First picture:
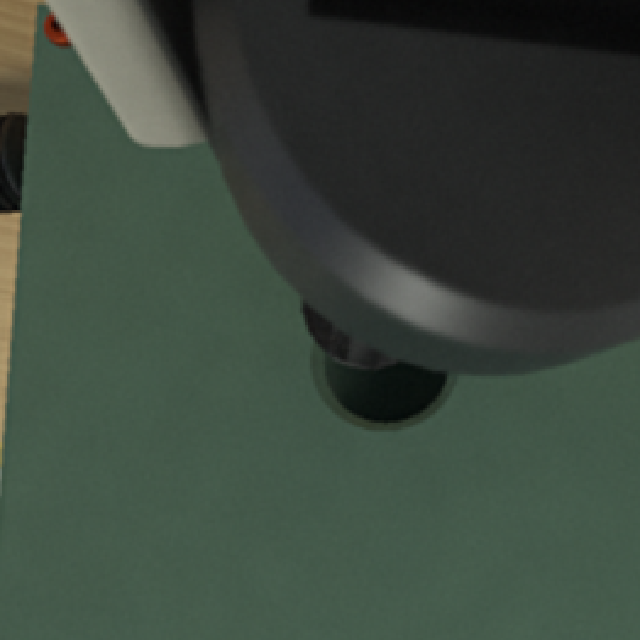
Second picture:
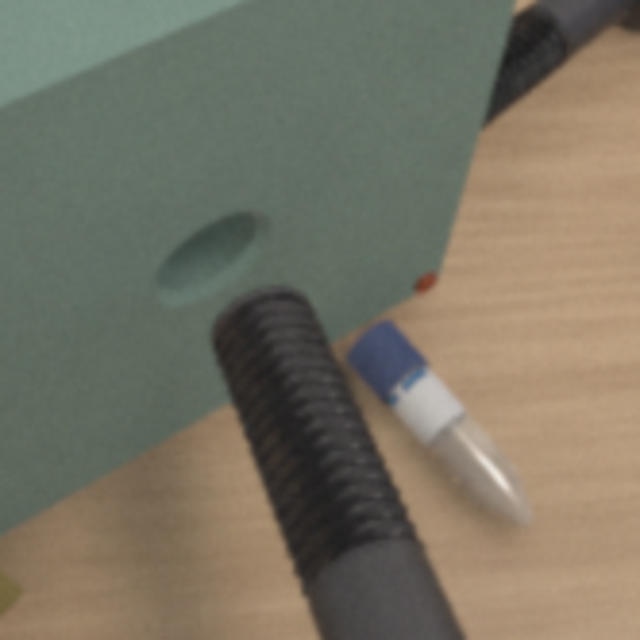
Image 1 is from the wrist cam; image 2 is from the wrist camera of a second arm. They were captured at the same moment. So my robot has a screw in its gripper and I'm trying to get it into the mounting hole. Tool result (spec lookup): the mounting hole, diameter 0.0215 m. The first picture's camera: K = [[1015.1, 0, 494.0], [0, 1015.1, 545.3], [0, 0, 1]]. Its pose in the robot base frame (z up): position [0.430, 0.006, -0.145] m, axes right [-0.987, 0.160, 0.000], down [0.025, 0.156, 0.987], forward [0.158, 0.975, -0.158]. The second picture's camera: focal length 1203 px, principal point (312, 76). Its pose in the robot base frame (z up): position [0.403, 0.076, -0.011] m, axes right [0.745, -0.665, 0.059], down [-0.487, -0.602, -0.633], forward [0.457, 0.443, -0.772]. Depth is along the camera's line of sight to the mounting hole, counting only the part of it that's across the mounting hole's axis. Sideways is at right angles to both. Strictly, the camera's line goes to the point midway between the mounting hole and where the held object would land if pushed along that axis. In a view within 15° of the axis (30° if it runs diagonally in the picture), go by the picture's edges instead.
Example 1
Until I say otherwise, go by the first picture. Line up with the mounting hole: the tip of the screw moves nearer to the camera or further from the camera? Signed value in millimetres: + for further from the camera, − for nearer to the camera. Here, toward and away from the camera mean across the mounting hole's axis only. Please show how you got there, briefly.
The first picture: leading end at (364, 306), mounting hole at (385, 358)
The second picture: leading end at (260, 322), mounting hole at (213, 259)
Let g be the gap along the axis, d the offset away from the first picture's camera, and s the offset to the right in the first picture
s ≈ -0.3 mm
In the first picture it looks 8.5 mm out along the axis: 0.35 g + 0.94 d = 8.5
In the second picture it looks 14.1 mm out along the axis: 0.9 g + 0.44 d + 0.03 s = 14.1
Solving: g = 13.8 mm, d = 3.9 mm
Final answer: -3.9

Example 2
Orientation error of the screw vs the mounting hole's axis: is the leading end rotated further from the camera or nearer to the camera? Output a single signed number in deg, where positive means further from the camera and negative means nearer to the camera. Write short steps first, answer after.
Leading end at (364, 306)
50 mm back along its center line: (409, 232)
If it were straight, that would be at (297, 124)
The difference has a component of 125.2 px nearer to the camera
At about 8.64 px/mm, that's 125.2 / 8.64 = 14.5 mm
Its tail end leans asin(14.5 / 50) = 17° that way, so its leading end points further from the camera
Final answer: 17

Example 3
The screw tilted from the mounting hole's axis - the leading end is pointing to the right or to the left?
Left

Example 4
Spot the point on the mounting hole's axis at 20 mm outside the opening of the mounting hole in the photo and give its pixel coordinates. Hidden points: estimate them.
(369, 312)

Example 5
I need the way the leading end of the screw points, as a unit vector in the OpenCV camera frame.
[-0.22, -0.07, 0.97]

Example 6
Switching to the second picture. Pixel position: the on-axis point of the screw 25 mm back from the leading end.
(306, 432)

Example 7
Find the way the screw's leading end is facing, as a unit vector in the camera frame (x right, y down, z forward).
[-0.34, -0.58, 0.74]

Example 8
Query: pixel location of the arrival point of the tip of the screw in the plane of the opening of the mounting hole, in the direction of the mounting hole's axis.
(221, 265)

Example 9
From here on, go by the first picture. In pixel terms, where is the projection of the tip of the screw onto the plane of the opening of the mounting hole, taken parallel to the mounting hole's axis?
(376, 338)

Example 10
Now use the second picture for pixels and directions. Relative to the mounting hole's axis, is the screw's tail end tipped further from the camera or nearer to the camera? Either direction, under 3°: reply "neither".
Nearer

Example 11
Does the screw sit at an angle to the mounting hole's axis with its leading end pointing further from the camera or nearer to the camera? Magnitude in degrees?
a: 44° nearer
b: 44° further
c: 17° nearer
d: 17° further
d
